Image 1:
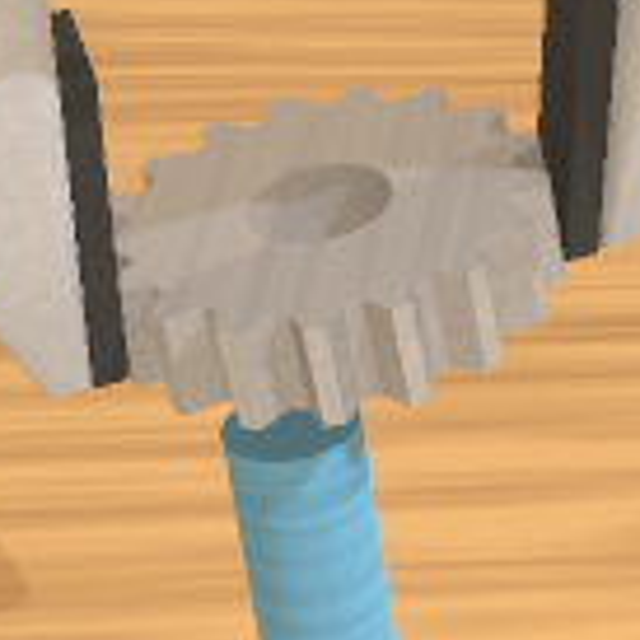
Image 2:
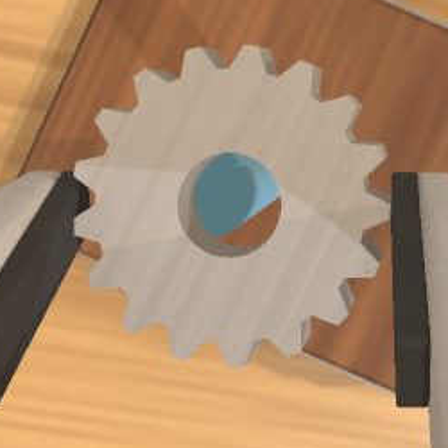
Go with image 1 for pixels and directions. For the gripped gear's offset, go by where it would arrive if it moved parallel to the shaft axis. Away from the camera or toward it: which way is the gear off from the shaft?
away

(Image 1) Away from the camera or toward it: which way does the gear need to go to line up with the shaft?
toward

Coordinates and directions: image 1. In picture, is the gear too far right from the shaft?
Yes

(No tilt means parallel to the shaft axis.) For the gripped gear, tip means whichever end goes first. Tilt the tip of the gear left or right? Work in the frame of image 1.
Left

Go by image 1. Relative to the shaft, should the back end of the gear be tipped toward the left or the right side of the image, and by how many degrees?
Toward the right side, 3 degrees

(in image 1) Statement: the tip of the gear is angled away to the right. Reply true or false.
true

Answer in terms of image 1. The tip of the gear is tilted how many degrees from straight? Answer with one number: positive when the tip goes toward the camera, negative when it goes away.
-2°

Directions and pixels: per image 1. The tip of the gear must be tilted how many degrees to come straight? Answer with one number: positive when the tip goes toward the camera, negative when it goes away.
+2°
